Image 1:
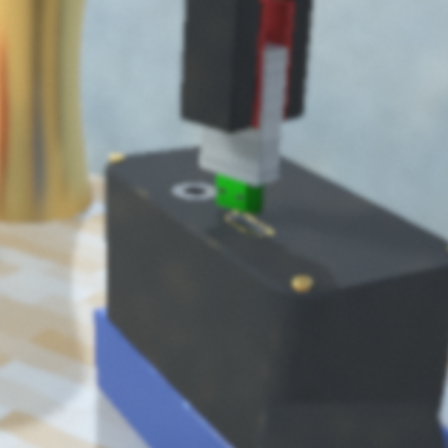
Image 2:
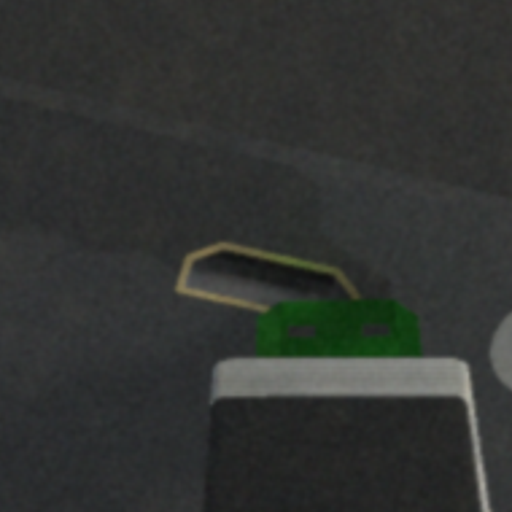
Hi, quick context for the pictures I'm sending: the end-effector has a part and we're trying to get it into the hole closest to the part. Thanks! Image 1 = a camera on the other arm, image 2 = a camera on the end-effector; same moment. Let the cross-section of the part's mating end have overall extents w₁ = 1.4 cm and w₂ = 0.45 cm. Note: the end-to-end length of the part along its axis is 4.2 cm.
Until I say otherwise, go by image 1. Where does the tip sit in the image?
(236, 207)
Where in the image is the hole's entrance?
(246, 223)
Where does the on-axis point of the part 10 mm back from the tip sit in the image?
(238, 169)
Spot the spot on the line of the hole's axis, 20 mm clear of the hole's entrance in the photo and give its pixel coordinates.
(251, 145)
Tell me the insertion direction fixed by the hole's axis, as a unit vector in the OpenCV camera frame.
[-0.08, 0.89, 0.44]
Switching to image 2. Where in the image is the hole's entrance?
(271, 283)
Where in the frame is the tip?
(337, 318)
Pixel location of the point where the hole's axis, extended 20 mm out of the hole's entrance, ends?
(266, 451)
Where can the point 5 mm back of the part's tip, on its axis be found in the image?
(338, 357)
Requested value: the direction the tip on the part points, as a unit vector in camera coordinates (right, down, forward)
[0.01, -0.45, 0.89]
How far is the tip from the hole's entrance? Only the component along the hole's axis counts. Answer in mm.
2.1 mm
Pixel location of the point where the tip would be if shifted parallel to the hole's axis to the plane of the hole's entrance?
(337, 302)
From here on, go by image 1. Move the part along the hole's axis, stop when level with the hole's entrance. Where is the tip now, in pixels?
(235, 215)
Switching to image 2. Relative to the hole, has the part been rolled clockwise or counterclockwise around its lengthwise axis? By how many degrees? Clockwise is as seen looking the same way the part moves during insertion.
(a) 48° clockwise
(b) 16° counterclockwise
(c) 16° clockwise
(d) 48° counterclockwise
b
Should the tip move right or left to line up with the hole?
Left
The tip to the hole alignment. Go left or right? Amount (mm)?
5.8 mm left
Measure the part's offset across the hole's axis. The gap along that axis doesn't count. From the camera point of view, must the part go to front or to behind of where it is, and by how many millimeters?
To front, 2.2 mm
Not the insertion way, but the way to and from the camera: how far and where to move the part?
2.2 mm closer to the camera
